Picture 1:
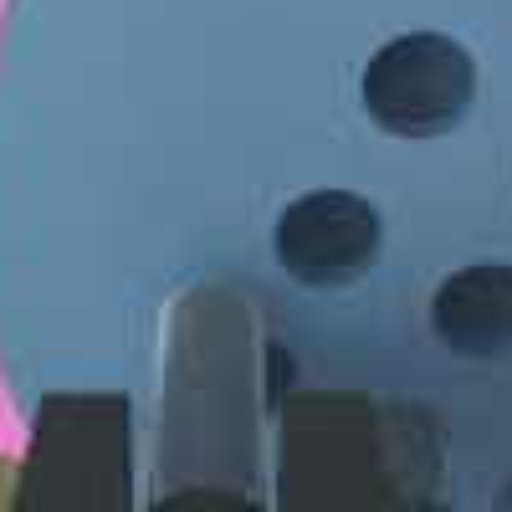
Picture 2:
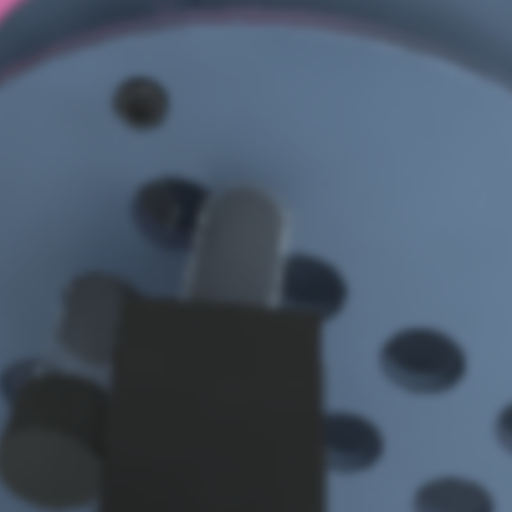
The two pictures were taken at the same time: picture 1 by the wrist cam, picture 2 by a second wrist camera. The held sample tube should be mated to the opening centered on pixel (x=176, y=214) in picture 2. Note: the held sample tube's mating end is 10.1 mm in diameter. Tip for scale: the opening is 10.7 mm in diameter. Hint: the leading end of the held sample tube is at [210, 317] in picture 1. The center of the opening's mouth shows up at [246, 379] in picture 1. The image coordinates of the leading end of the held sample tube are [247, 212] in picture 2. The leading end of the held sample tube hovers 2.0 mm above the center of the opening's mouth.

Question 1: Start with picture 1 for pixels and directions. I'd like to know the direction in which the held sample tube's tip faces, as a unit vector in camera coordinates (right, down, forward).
[0.01, -0.54, 0.84]
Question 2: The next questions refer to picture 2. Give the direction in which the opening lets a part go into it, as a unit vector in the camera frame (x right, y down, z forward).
[0.12, -0.66, 0.74]
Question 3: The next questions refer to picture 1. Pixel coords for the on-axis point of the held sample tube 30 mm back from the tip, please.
[207, 477]
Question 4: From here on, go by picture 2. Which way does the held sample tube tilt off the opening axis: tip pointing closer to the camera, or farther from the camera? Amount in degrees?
farther, 1°
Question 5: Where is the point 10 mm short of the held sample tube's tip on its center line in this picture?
[236, 265]
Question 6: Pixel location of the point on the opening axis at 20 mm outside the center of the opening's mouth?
[142, 324]
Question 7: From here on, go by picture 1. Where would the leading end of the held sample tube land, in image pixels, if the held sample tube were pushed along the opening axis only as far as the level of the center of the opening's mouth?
[210, 307]
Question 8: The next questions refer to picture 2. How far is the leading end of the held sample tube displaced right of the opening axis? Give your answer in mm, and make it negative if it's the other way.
7.7
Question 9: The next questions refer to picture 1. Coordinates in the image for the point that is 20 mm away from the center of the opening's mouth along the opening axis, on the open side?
[250, 490]
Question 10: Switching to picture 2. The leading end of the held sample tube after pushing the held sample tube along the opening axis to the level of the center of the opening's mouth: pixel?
[249, 201]
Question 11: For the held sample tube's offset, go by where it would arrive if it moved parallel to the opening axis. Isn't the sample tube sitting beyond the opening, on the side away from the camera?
No
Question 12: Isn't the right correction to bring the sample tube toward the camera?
No
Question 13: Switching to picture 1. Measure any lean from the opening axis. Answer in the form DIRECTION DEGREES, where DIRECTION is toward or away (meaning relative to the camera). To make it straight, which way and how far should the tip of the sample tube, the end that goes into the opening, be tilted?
toward 2
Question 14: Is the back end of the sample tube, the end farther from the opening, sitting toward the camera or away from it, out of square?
Toward the camera
